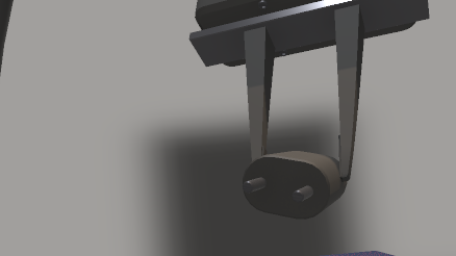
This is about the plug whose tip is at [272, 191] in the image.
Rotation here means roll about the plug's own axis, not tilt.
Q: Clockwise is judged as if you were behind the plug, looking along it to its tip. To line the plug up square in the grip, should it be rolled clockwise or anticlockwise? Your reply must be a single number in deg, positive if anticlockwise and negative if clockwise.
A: -17
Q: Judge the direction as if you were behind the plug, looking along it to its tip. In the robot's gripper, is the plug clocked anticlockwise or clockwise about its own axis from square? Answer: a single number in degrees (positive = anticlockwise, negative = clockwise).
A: +17
